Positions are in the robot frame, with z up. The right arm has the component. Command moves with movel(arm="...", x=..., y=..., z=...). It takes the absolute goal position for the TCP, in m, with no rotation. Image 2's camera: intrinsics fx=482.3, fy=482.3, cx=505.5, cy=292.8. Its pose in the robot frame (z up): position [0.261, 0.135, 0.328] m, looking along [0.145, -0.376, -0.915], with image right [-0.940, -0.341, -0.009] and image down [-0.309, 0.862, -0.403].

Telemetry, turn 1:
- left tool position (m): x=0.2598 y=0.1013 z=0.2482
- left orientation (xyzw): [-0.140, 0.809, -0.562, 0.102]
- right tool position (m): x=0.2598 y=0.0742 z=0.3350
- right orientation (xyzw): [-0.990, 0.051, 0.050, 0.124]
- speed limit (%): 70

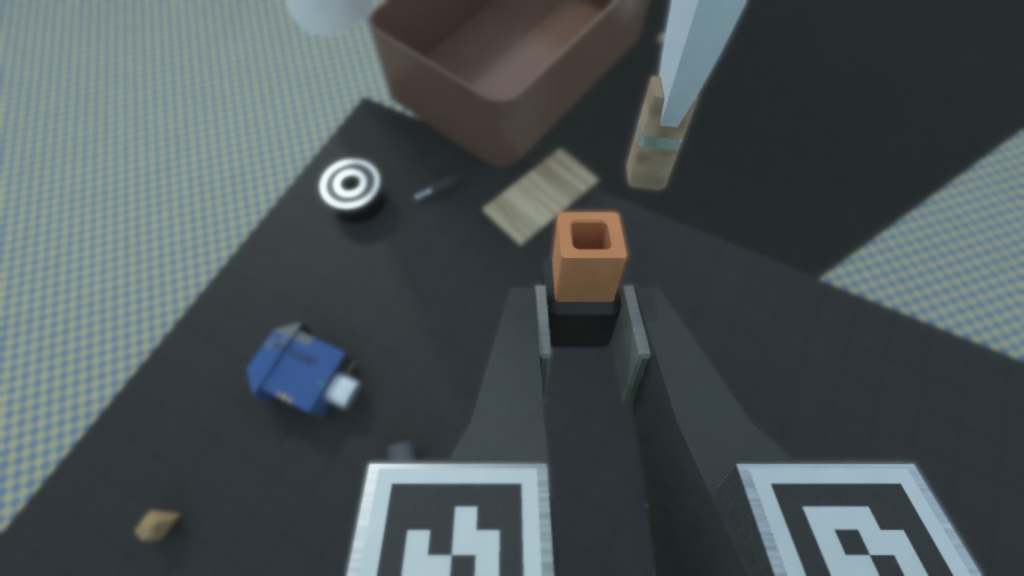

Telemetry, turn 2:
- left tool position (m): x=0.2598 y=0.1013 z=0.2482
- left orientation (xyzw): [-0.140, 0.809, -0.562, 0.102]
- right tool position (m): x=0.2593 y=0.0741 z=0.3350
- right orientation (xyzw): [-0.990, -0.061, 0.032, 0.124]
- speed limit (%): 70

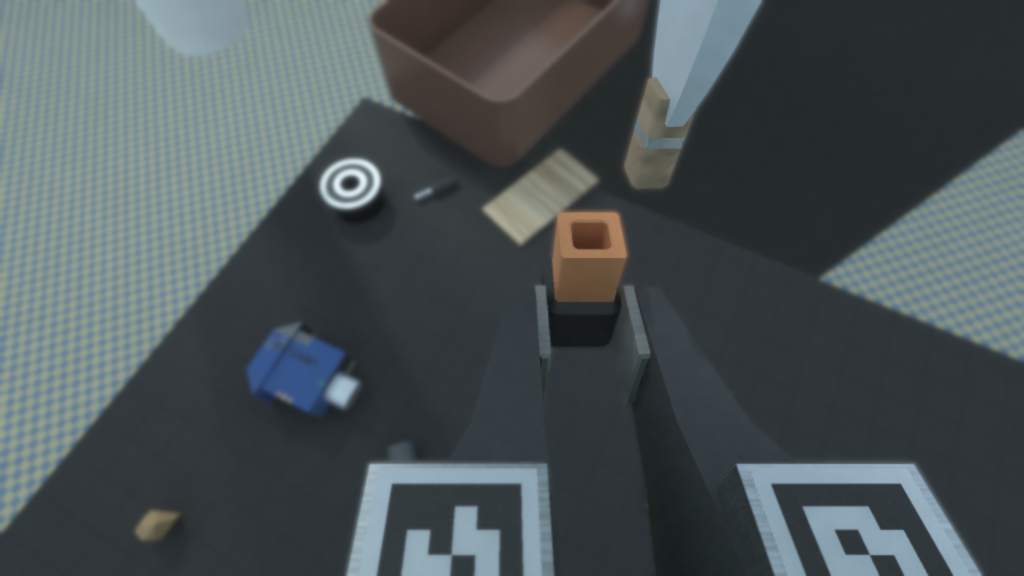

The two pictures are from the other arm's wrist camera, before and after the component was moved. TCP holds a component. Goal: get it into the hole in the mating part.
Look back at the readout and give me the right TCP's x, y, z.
x=0.2593 y=0.0741 z=0.3350
